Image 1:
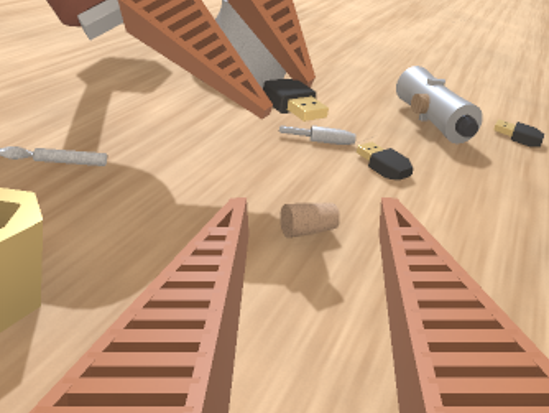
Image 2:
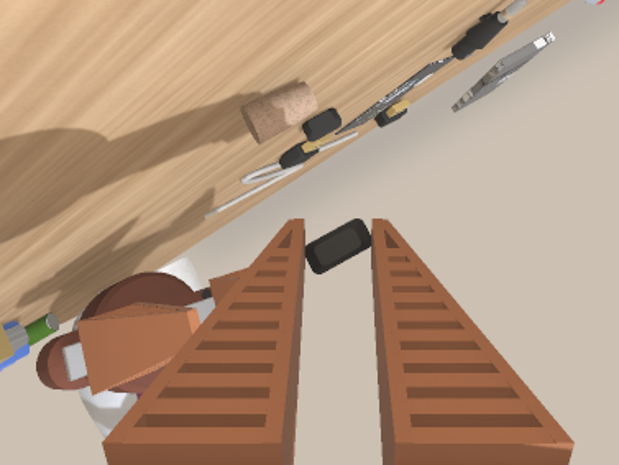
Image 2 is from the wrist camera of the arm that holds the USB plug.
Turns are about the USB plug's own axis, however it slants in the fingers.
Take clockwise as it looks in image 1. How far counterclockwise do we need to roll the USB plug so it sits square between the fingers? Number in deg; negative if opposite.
28
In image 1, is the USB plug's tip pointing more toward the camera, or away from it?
toward
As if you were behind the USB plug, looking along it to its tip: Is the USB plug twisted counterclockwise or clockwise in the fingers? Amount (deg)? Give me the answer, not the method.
counterclockwise, 28°
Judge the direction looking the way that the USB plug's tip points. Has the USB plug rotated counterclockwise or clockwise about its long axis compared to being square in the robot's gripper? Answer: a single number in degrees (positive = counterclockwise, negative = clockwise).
28
